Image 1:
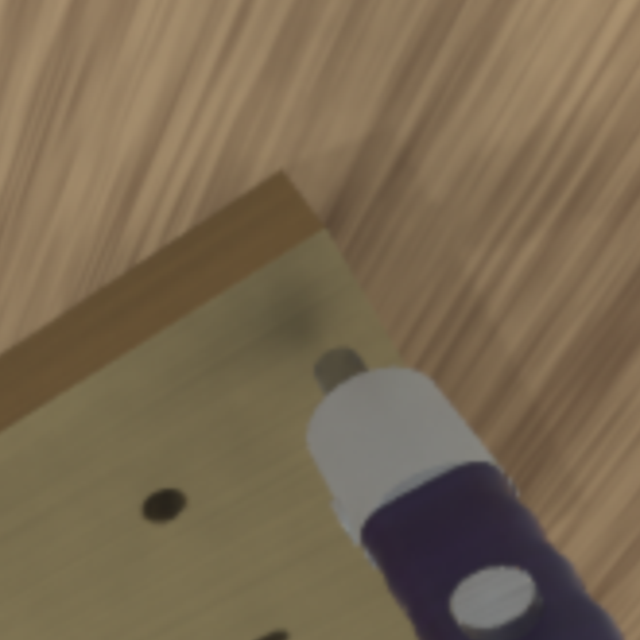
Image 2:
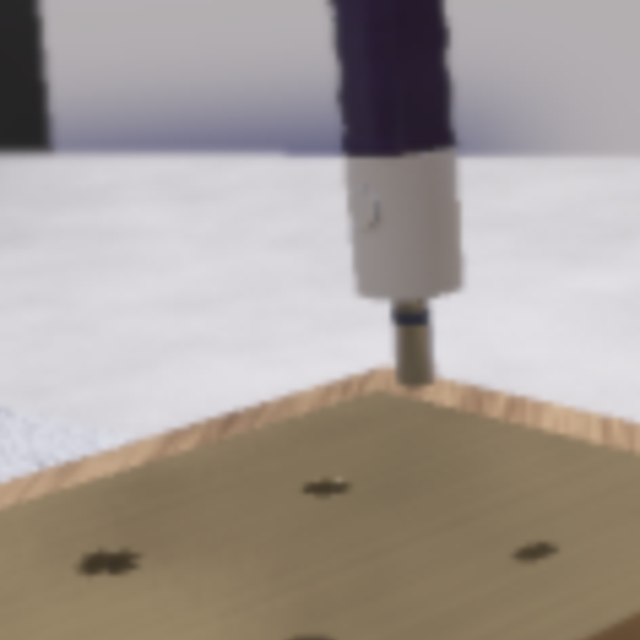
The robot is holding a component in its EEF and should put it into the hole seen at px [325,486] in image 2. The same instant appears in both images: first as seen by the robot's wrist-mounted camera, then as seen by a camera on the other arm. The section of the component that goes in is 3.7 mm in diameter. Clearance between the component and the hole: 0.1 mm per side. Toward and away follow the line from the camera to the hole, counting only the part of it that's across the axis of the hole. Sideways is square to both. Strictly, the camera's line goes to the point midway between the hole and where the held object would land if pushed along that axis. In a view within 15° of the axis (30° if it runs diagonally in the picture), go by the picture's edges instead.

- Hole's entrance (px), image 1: (164, 507)
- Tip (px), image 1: (335, 366)
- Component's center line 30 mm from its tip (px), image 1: (488, 597)
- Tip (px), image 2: (416, 382)
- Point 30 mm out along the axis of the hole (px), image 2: (304, 131)
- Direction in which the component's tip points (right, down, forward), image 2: [0.09, 0.99, 0.12]
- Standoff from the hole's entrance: 3.5 mm
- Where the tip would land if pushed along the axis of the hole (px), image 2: (418, 419)
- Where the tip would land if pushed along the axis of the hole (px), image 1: (321, 344)
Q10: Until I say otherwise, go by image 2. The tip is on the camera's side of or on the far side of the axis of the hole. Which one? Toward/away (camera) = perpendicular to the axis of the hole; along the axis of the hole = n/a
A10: Far side
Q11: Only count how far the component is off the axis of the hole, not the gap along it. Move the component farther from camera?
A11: No
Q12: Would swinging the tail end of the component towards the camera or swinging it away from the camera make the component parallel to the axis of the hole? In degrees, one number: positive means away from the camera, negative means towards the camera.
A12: -1
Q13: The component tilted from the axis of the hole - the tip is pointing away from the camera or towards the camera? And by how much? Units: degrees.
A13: Towards, 1°
